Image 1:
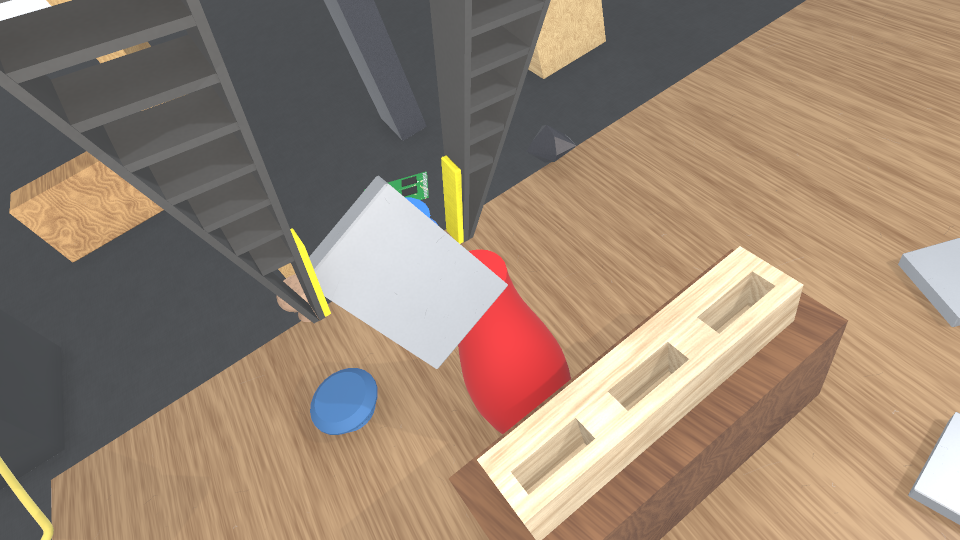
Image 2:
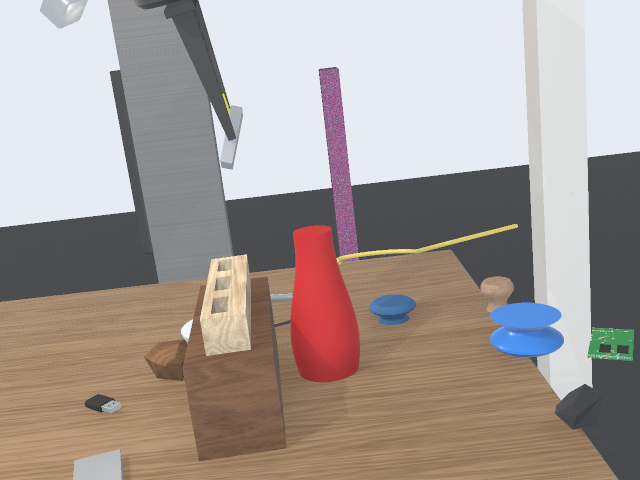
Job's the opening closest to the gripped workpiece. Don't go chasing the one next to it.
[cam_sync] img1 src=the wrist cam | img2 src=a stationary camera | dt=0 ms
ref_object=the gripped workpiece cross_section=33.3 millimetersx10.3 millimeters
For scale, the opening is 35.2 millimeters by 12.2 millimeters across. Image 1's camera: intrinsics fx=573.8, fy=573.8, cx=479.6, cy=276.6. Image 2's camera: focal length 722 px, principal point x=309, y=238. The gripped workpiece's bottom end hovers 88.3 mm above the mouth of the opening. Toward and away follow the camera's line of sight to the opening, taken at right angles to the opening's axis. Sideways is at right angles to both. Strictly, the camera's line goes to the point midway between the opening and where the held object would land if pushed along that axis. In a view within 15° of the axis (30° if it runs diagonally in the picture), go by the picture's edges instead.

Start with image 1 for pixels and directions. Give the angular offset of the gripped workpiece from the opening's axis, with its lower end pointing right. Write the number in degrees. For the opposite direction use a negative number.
22
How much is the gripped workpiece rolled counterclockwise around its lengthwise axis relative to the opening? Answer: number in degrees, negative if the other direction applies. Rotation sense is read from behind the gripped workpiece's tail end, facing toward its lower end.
0
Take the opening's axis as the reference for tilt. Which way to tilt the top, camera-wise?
Toward the camera.
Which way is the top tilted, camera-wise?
Away from the camera.
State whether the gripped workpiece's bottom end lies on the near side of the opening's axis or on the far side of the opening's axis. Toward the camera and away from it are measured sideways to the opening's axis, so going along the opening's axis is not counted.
Far side
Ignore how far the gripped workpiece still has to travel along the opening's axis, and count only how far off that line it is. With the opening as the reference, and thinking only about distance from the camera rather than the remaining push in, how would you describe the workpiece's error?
Further from the camera than the target
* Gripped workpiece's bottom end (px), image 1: x=467, y=320
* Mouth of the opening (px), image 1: x=552, y=455
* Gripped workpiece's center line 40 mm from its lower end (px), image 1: x=369, y=247
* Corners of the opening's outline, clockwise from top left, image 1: x=510, y=471, x=575, y=417, x=595, y=438, x=528, y=495
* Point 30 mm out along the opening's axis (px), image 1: x=539, y=425
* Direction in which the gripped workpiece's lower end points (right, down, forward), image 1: [0.65, 0.54, 0.54]
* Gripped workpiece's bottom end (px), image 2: x=226, y=165
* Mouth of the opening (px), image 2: x=224, y=265
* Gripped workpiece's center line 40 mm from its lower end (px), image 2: x=235, y=121
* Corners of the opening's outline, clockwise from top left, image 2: x=219, y=260, x=232, y=258, x=231, y=269, x=217, y=271
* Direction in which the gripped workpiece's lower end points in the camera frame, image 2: [-0.18, 0.98, -0.08]
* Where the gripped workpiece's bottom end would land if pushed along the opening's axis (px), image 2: x=240, y=261
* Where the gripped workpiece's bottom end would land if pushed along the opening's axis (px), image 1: x=526, y=434
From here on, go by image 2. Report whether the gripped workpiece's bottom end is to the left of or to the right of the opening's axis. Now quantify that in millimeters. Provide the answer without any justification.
Right, 14.6 mm
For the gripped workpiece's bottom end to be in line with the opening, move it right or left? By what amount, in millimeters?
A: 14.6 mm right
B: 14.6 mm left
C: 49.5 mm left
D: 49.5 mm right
B
